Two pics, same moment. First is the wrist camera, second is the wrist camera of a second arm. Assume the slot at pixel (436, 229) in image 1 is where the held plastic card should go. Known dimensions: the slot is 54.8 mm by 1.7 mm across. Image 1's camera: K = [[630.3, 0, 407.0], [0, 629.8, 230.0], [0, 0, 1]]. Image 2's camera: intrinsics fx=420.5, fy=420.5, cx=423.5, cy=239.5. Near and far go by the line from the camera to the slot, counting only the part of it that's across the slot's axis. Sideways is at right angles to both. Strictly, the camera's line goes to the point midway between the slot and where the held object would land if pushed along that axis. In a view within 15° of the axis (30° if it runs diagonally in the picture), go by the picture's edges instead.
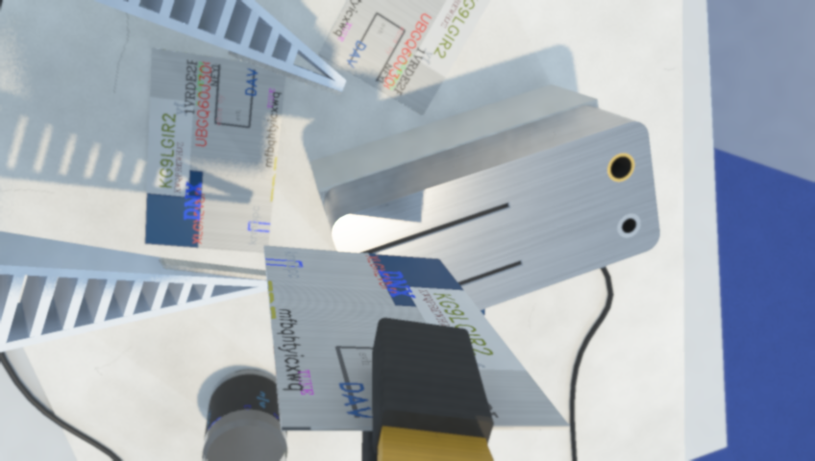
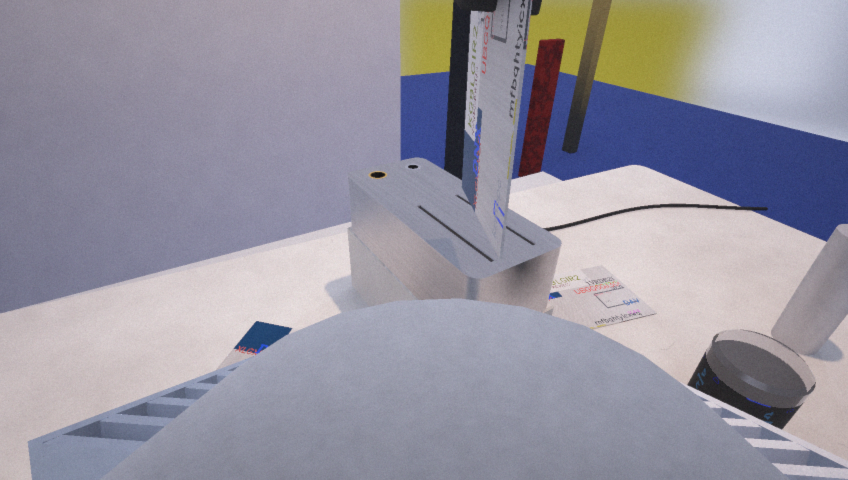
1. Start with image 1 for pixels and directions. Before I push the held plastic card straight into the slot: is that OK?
Not yet. Tilt the held plastic card's rear end 2° left, pivoting on its tip. Twist it 26° counterclockwise, as seen from its rear end. Move the held plastic card 26.7 mm right and 17.0 mm farther from the camera. Then slide it straight in.
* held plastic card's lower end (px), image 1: (354, 253)
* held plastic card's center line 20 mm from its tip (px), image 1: (367, 279)
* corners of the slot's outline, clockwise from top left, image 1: (362, 252), (506, 203), (507, 208), (363, 256)
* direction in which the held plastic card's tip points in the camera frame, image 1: [-0.24, -0.33, 0.91]
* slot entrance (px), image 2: (452, 230)
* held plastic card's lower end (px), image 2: (478, 218)
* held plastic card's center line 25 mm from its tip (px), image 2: (484, 150)
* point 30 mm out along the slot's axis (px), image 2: (456, 167)
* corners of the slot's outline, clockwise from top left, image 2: (418, 206), (421, 205), (493, 259), (490, 260)
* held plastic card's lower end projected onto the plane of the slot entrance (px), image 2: (472, 272)
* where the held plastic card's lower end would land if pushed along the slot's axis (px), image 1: (345, 226)
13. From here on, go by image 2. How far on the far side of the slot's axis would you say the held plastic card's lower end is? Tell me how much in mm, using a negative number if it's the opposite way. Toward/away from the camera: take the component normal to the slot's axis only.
-30.0
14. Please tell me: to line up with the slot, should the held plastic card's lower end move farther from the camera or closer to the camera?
farther
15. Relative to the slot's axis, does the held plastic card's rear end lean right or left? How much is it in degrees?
2° left
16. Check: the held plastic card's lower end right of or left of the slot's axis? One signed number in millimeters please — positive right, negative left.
10.1
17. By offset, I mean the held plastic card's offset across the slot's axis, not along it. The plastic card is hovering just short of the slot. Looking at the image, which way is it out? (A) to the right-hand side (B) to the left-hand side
A
